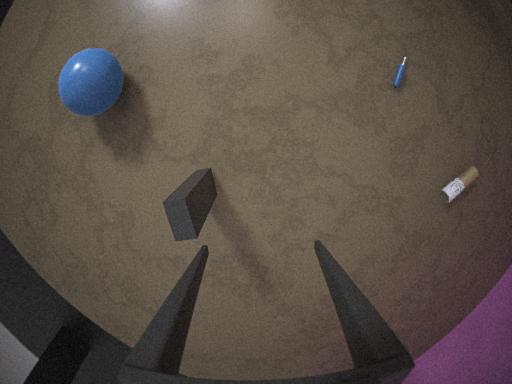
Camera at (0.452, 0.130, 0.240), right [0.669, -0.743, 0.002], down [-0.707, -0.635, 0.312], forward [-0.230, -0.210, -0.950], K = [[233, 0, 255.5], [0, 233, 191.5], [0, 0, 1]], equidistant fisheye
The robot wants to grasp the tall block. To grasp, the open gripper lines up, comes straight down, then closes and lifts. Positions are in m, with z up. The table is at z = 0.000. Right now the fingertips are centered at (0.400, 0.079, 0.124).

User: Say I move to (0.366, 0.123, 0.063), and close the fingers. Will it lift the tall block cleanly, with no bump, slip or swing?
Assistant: Yes.

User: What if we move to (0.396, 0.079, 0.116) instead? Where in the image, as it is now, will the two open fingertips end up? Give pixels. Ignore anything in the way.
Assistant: (206, 246) and (306, 242)

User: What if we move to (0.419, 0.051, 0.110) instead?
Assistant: (264, 246) and (355, 239)
